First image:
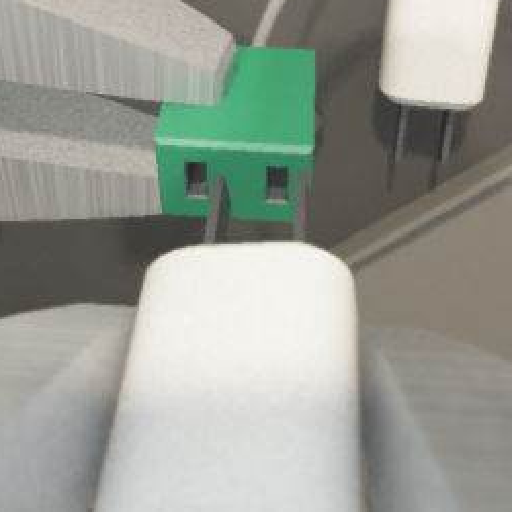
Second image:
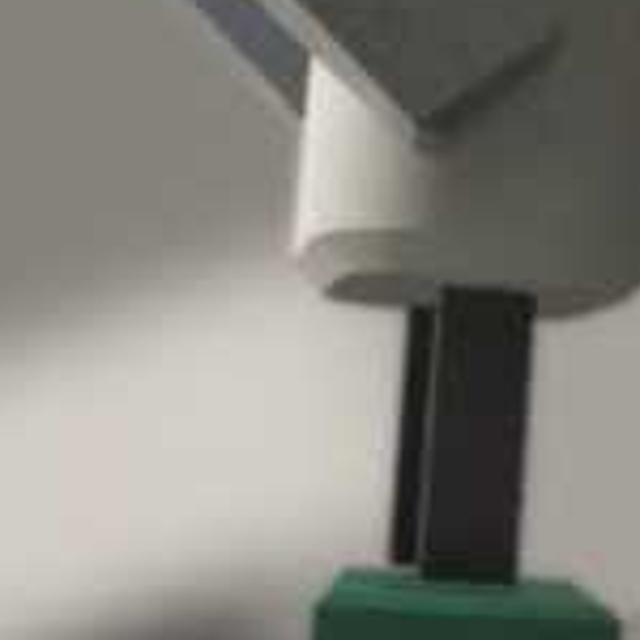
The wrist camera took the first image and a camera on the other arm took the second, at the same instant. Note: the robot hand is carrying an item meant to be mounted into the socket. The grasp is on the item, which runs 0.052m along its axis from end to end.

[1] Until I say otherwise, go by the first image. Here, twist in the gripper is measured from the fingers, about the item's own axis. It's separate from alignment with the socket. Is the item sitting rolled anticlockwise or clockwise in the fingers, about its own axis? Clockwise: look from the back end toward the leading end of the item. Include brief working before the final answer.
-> Across its leading end, its midline runs from [218, 186] to [308, 181]
Square in the fingers, that would run from [217, 181] to [308, 186]
So it's rolled about 10° anticlockwise
Answer: Anticlockwise

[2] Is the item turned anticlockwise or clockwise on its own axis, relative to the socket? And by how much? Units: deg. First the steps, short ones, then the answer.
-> Across its leading end, its midline runs from [218, 186] to [308, 181]
Matched to the socket, that would run from [217, 181] to [308, 186]
So it's rolled about 10° anticlockwise
Answer: Anticlockwise, 10°

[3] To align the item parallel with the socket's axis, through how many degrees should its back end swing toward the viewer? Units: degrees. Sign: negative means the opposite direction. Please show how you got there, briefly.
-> If it were straight, the item would be seen about 47° from end-on
It's seen about 48° from end-on
Its back end leans 48 - 47 = 1° away from the viewer, so its leading end points toward the viewer
Answer: 1
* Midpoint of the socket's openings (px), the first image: [236, 182]
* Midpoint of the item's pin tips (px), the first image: [263, 184]
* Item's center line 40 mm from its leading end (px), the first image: [239, 448]
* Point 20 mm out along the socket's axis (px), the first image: [222, 292]
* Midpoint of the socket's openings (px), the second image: [452, 583]
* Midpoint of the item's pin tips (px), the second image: [447, 575]
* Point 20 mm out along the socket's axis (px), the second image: [472, 276]
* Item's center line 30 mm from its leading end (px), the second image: [479, 141]
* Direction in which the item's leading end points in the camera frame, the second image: [-0.07, 0.98, -0.16]
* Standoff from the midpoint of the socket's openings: 0.2 mm
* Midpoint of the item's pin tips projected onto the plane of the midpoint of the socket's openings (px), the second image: [447, 578]
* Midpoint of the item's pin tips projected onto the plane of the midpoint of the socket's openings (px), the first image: [263, 183]

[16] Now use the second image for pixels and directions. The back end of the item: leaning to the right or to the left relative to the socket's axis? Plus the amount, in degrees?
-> Right, 1°

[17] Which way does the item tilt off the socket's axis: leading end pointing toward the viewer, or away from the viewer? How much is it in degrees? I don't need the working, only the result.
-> 0°
